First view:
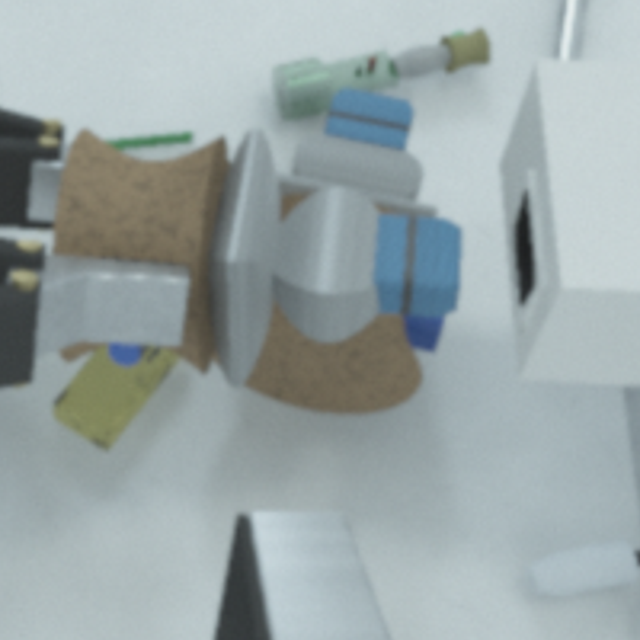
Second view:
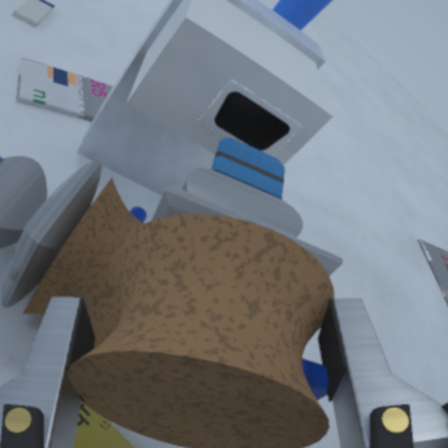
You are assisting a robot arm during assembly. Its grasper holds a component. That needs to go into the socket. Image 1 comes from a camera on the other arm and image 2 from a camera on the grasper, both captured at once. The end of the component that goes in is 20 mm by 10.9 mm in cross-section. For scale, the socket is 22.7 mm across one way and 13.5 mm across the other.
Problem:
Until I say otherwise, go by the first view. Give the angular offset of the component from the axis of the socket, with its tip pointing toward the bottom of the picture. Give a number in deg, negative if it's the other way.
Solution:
1
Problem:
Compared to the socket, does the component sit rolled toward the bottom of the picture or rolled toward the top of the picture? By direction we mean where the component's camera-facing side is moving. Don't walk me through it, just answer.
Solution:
Up
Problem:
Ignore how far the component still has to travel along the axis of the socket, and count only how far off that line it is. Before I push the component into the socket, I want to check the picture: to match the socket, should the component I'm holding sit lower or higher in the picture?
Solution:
higher
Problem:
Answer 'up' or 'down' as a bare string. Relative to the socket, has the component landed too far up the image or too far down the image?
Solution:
down
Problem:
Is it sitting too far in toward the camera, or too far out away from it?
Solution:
Too far out away from it
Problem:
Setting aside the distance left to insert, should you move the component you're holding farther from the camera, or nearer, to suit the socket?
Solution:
Nearer
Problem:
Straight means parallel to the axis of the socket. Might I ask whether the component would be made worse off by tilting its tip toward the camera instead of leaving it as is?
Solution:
Yes
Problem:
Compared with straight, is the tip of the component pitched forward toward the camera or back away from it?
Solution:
The tip is pitched forward toward the camera.
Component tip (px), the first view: [459, 271]
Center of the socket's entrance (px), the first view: [524, 251]
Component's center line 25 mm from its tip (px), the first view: [328, 262]
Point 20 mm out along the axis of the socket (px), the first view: [417, 246]
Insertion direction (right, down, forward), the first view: [0.99, 0.05, -0.10]
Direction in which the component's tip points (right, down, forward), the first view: [0.97, 0.08, -0.24]
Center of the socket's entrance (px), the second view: [250, 123]
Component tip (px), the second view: [247, 159]
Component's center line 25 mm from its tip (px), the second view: [235, 220]
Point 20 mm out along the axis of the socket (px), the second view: [252, 163]
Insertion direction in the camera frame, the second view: [0.02, -0.72, 0.70]
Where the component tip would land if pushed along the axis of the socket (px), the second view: [247, 137]
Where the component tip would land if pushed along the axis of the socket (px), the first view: [519, 274]
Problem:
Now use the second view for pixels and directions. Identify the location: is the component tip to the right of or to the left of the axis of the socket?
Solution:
Left
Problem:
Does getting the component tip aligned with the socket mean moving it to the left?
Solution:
No
